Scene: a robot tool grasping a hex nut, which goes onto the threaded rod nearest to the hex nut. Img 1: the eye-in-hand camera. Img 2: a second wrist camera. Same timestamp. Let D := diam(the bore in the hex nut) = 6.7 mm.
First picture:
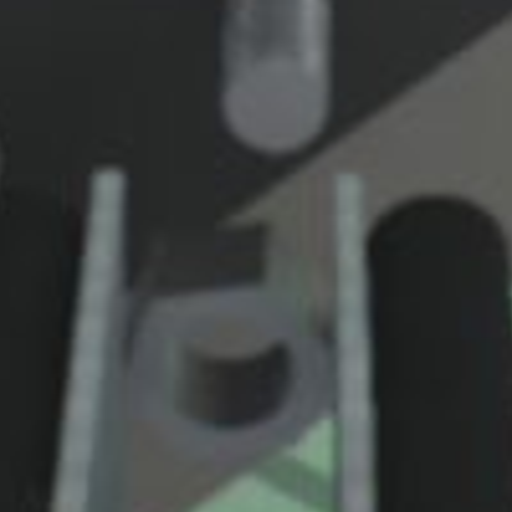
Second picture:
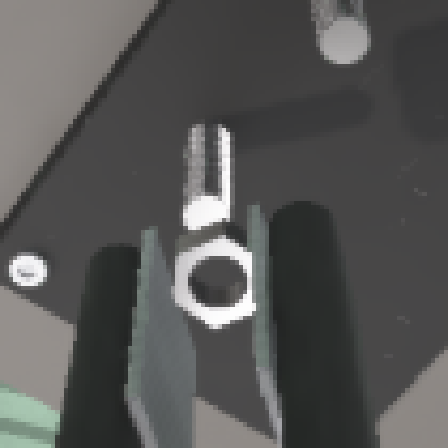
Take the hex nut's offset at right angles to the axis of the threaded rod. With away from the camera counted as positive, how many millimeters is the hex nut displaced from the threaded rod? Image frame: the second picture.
-2.3 mm
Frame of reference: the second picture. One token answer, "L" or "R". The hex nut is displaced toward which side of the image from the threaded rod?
R
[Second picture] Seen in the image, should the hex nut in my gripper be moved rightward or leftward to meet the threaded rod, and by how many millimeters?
Leftward, 1.6 mm
